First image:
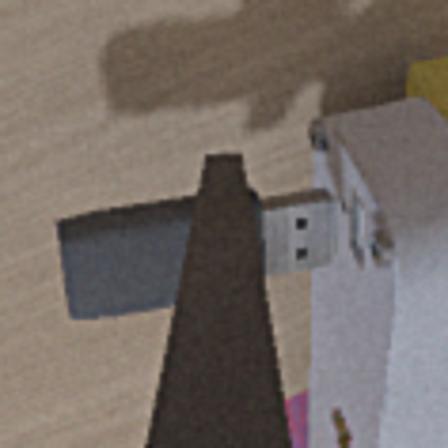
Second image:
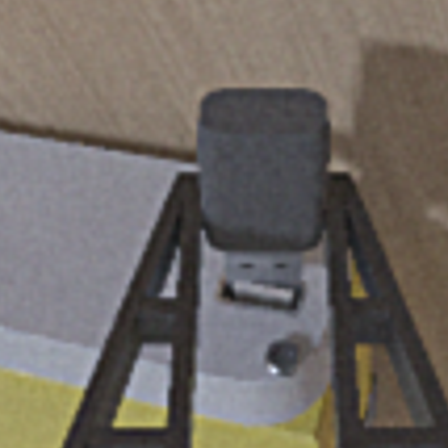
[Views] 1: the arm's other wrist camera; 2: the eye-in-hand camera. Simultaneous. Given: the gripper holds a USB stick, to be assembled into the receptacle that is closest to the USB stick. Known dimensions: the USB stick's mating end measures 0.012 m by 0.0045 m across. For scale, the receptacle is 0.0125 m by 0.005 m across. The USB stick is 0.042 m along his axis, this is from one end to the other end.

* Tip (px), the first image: [330, 225]
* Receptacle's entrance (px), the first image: [357, 230]
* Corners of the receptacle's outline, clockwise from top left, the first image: [353, 190], [365, 212], [361, 268], [350, 246]
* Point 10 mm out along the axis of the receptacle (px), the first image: [297, 245]
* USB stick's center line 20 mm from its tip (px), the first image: [207, 247]
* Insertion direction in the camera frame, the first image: [0.97, -0.22, 0.12]
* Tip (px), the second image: [263, 269]
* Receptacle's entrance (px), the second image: [261, 292]
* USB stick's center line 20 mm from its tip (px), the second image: [263, 203]
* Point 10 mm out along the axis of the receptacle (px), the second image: [254, 260]
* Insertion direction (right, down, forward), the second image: [0.09, 0.55, 0.83]
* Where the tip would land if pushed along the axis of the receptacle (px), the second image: [265, 281]
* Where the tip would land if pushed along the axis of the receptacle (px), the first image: [353, 220]
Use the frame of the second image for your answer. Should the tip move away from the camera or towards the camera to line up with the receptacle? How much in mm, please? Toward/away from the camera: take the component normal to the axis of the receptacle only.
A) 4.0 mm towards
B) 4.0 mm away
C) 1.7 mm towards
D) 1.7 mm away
C
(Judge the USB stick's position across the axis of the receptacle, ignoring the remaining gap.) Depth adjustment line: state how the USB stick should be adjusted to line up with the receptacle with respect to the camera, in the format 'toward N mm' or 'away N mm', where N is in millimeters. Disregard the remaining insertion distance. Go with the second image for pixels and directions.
toward 1.7 mm
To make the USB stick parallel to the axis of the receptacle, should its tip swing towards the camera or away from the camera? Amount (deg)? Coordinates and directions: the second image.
3° towards
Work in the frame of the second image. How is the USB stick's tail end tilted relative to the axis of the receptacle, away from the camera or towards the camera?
Towards
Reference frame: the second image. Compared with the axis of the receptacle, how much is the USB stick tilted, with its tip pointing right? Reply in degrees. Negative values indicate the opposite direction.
-5
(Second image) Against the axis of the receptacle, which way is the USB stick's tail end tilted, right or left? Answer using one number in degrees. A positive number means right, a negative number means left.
5
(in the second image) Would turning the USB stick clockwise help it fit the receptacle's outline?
Yes.
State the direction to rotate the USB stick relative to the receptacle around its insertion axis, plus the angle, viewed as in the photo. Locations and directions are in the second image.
clockwise, 15°
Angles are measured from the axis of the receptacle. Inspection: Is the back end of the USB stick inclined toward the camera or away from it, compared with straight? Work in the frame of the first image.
The back end is inclined 5° toward the camera.
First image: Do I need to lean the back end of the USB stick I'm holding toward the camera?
No.
